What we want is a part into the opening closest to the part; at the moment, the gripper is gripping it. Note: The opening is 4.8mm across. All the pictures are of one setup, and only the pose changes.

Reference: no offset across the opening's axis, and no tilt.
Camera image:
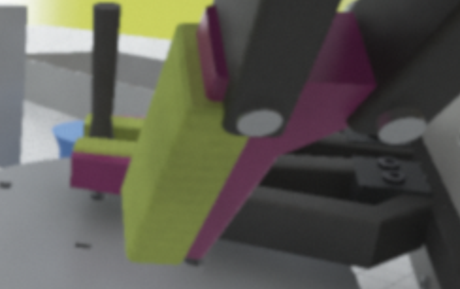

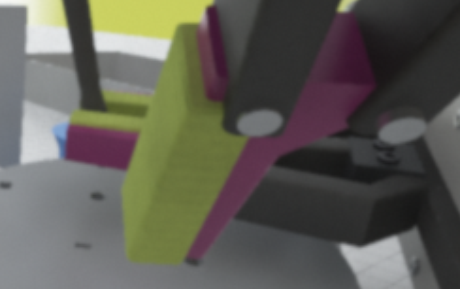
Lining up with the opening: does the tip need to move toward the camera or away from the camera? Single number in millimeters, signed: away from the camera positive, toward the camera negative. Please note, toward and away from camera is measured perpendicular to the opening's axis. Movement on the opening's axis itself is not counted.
-2
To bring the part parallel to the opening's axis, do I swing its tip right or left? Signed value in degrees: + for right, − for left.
-11
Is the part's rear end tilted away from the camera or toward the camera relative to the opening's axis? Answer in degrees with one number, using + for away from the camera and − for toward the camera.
2
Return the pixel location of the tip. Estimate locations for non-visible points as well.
(103, 165)
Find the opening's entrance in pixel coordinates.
(98, 196)
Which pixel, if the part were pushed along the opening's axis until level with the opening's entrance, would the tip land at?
(101, 193)

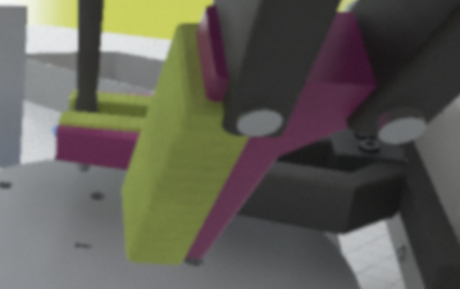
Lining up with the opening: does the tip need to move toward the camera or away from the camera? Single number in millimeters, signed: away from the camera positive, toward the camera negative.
-7
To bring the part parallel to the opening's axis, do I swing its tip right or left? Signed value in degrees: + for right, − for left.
0
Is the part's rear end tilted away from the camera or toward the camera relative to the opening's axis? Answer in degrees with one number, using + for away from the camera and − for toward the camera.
2
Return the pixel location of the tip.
(83, 169)
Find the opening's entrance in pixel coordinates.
(98, 196)
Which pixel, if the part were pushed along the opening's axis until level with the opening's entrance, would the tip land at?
(83, 185)

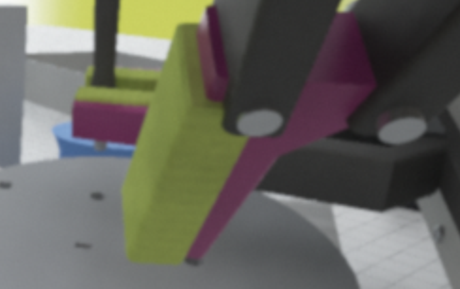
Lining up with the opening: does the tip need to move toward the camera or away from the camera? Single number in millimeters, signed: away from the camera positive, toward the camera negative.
0
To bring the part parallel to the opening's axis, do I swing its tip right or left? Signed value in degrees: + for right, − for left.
0
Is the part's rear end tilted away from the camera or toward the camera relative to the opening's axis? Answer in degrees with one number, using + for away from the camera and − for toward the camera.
0
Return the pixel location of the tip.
(100, 148)
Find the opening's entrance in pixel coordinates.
(98, 196)
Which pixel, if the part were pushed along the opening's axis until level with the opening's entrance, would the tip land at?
(98, 195)

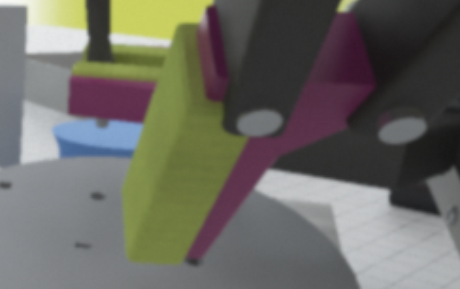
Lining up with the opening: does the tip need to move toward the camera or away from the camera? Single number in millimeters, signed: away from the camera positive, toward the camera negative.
6
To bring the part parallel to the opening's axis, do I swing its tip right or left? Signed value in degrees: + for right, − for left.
-4
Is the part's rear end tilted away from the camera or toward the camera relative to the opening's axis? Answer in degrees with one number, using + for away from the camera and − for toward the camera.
1
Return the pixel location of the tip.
(102, 126)
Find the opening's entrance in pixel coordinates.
(98, 196)
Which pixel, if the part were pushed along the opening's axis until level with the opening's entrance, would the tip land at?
(98, 206)

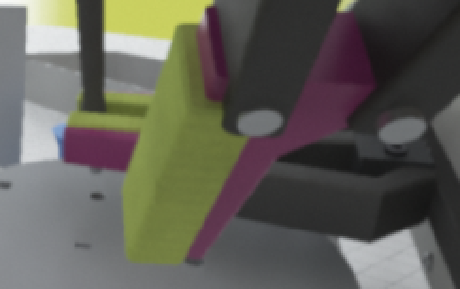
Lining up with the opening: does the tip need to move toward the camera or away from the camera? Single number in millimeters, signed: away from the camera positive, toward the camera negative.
3
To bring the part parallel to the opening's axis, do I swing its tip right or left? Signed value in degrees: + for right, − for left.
-4
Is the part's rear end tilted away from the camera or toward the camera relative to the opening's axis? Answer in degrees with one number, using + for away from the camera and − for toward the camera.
0
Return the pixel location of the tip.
(96, 171)
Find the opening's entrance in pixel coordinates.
(98, 196)
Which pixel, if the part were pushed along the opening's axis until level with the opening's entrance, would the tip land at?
(94, 200)

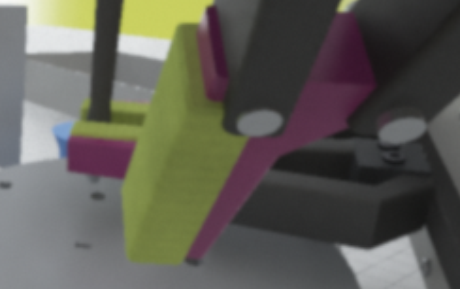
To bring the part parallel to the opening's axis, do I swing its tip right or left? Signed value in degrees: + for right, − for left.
2
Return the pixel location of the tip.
(93, 180)
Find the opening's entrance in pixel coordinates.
(98, 196)
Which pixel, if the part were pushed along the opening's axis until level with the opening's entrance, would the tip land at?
(92, 196)
